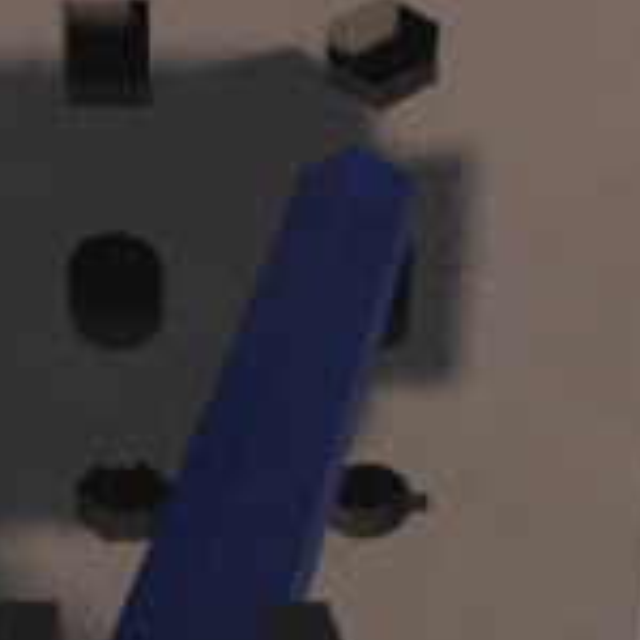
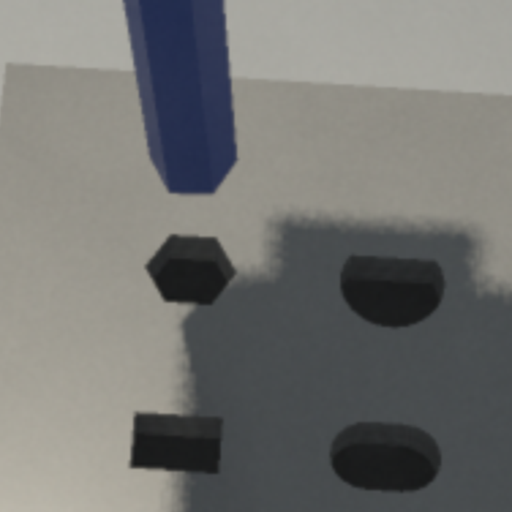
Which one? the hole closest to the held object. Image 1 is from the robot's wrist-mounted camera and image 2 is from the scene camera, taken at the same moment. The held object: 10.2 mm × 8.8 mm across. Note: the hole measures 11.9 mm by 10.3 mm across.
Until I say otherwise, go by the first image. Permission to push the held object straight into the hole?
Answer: No. Tilt the held object's rear end 10 degrees right and 5 degrees away from the camera, pivoting on its tip. Move the held object 3.5 mm right. Then slide it straight in.
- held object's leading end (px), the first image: (357, 200)
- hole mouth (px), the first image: (381, 53)
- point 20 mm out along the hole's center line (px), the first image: (395, 154)
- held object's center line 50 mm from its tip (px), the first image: (236, 551)
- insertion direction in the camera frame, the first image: [0.00, -0.53, 0.85]
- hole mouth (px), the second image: (190, 269)
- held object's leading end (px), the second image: (193, 158)
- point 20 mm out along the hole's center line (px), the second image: (193, 174)
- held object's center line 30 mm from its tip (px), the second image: (176, 28)
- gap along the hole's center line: 27.8 mm
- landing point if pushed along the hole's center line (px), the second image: (189, 293)
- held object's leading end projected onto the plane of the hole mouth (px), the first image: (343, 55)
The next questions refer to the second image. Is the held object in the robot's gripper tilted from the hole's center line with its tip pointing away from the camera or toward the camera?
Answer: away
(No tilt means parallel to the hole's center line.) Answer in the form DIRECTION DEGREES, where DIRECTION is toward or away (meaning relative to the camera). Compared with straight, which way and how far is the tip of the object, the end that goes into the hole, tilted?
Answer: away 11
